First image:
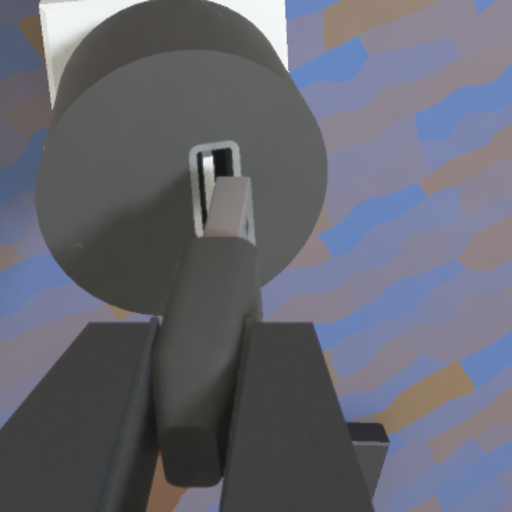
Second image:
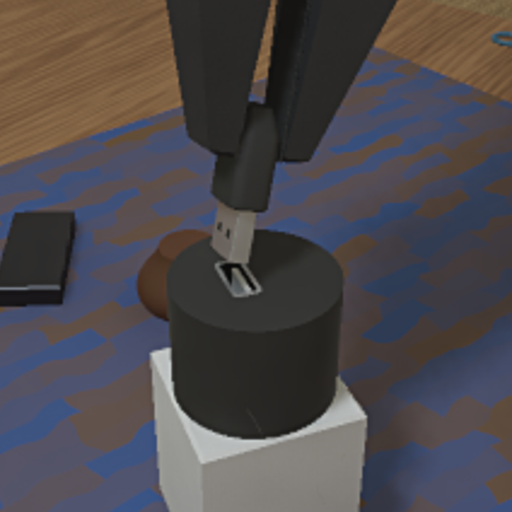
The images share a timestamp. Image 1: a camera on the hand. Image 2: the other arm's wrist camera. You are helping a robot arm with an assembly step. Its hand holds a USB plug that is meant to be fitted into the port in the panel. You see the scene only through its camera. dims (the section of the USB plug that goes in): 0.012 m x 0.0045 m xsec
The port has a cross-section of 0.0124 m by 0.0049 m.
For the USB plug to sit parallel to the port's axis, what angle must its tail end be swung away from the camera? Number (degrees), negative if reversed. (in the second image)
-18

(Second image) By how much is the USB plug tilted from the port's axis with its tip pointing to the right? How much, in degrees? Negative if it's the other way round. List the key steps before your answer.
Tip at [229, 255]
30 mm back along its center line: [252, 121]
If it were straight, that would be at [227, 132]
The difference has a component of 25.3 px to the right
At about 4.83 px/mm, that's 25.3 / 4.83 = 5.2 mm
Its tail end leans asin(5.2 / 30) = 10° that way, so its tip points to the left
Final answer: -10

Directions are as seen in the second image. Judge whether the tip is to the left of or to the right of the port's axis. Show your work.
Tip at [229, 255], port at [237, 277]
Gap along the axis ≈ 6.3 mm
Pushed straight in, it lands at [229, 278]
Its miss has a component of 8.2 px to the left
Scale that way ≈ 4.47 px/mm
Offset = 8.2 / 4.47 = 1.8 mm
Final answer: left

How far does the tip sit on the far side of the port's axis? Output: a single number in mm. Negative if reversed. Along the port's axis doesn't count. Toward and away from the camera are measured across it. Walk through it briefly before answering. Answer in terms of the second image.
The second image: tip at [229, 255], port at [237, 277]
The first image: tip at [236, 210], port at [217, 190]
Let g be the gap along the axis, d the offset away from the second image's camera, and s the offset to the right in the second image
s ≈ -1.8 mm
In the second image it looks 4.9 mm out along the axis: 0.82 g + 0.58 d = 4.9
In the first image it looks 3.3 mm out along the axis: 0.46 g + 0.79 d - 0.4 s = 3.3
Solving: g = 6.2 mm, d = -0.4 mm
Final answer: -0.4

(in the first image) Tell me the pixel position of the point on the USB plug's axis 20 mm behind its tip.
[212, 337]

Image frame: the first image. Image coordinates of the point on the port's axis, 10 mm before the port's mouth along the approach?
[225, 225]

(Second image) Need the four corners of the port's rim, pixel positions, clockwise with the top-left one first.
[218, 265], [238, 260], [257, 290], [236, 295]

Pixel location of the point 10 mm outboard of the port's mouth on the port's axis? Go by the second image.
[237, 240]

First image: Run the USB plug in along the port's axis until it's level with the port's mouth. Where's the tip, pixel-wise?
[230, 189]
